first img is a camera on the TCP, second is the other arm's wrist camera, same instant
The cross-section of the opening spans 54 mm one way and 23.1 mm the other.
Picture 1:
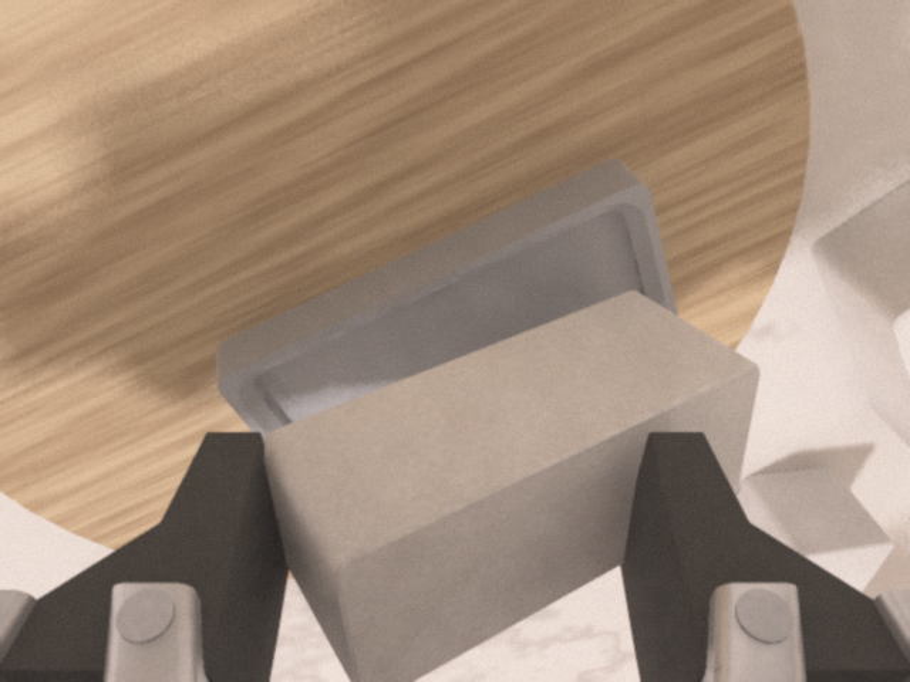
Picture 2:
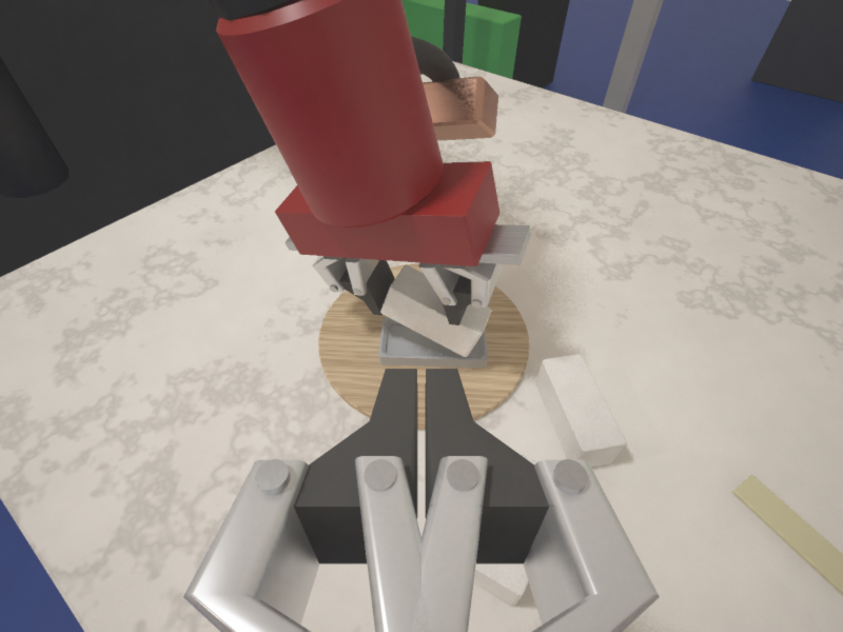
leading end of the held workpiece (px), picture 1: [471, 424]
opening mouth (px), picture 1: [465, 359]
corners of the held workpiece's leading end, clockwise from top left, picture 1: [253, 435], [639, 285], [628, 415], [289, 575]
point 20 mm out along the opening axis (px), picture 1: [509, 464]
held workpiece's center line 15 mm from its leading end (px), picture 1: [542, 495]
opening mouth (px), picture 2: [433, 338]
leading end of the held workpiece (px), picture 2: [429, 322]
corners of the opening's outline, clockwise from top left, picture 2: [388, 321], [479, 324], [481, 355], [384, 352]
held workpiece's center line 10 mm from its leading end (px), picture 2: [435, 311]
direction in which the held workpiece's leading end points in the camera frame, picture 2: [-0.31, 0.63, 0.72]
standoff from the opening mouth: 12 mm
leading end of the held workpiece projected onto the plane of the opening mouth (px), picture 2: [429, 336]
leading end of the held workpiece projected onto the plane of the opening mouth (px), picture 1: [447, 362]

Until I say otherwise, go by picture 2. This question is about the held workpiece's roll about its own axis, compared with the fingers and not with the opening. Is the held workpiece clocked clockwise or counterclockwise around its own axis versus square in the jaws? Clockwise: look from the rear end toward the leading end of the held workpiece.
counterclockwise

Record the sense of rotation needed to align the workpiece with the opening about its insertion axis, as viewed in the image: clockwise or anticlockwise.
anticlockwise

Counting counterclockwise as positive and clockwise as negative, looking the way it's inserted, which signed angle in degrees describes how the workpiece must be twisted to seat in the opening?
19°

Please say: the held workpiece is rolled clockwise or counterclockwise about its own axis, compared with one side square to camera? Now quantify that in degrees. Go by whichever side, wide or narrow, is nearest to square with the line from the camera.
1 deg clockwise

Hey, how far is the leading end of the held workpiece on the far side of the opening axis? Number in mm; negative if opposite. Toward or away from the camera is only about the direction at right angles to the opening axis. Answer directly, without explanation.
1

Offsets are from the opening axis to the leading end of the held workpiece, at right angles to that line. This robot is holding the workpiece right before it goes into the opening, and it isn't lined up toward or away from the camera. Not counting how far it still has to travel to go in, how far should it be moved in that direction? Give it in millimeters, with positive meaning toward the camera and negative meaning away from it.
+1 mm
